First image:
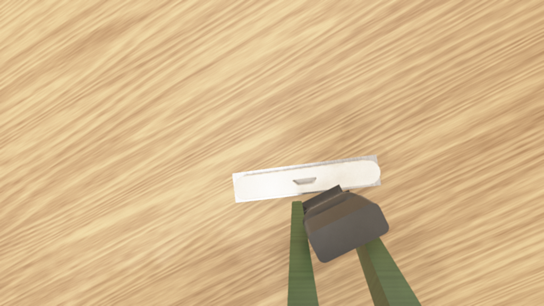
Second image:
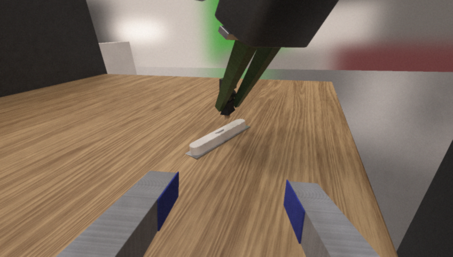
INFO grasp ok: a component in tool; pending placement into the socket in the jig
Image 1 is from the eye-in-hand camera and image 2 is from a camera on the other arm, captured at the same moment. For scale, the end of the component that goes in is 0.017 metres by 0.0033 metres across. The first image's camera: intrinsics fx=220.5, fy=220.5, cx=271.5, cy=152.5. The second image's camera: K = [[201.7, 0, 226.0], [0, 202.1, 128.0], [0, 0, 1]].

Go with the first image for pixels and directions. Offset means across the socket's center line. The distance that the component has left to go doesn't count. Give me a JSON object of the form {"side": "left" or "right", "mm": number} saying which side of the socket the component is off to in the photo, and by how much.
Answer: {"side": "right", "mm": 9}
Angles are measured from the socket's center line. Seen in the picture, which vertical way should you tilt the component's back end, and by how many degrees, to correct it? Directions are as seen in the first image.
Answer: Up, 4°
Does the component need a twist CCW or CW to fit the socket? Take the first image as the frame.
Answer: It needs a 19° twist CW.
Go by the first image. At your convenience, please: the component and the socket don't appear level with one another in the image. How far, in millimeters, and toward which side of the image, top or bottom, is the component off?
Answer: Toward the bottom, 10 mm
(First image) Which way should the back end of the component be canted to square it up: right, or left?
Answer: It should be canted left.
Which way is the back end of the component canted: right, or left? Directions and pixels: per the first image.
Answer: It's canted right.
